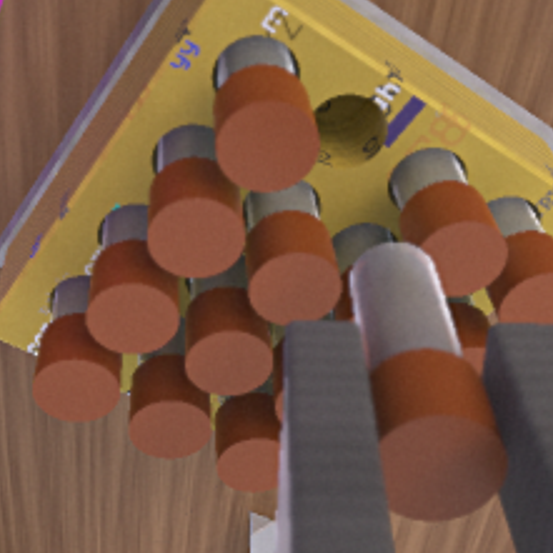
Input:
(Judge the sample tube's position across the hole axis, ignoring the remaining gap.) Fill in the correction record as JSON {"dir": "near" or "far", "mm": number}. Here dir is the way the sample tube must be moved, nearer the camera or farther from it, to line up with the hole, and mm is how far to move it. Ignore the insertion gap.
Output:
{"dir": "near", "mm": 6.0}
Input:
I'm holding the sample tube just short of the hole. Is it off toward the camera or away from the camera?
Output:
It's off away from the camera.
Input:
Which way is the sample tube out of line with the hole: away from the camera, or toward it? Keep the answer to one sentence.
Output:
It is out of line away from the camera.
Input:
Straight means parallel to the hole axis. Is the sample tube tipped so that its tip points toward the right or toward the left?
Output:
Its tip points toward the right.
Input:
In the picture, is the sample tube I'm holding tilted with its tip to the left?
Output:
No
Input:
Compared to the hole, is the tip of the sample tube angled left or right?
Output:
Right.
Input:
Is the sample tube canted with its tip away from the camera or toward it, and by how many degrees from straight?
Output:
Tip away from the camera, 9°
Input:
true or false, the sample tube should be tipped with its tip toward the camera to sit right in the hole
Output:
true
